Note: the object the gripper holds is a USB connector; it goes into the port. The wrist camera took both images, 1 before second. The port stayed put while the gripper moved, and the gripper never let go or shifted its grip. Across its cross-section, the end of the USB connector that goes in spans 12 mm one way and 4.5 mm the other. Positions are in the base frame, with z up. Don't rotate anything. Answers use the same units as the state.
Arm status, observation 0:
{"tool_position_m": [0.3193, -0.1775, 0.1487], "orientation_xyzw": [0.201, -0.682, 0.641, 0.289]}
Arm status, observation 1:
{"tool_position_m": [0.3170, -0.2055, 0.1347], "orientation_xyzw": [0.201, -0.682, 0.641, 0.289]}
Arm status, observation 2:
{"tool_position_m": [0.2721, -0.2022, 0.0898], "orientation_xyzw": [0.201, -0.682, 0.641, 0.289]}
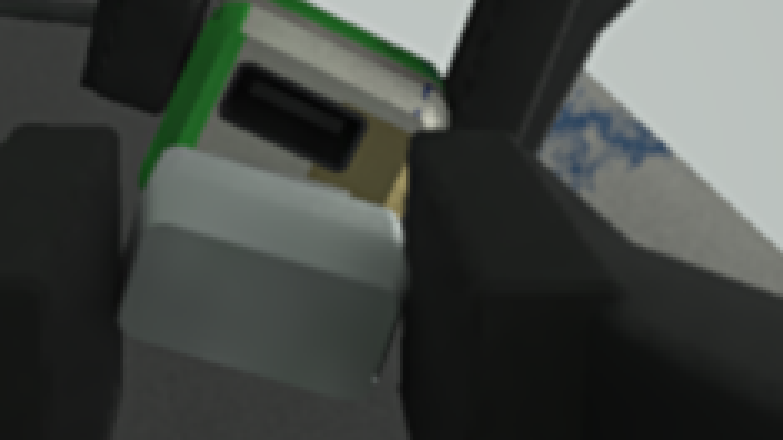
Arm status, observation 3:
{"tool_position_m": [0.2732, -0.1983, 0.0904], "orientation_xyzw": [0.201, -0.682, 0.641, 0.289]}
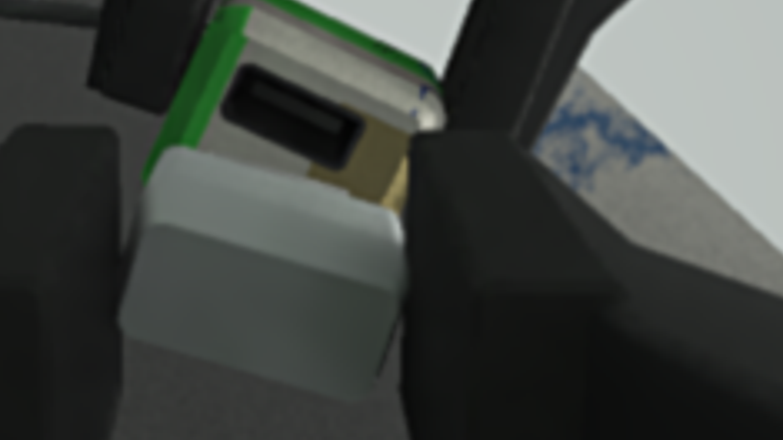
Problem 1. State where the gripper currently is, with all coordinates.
[0.2732, -0.1983, 0.0904]
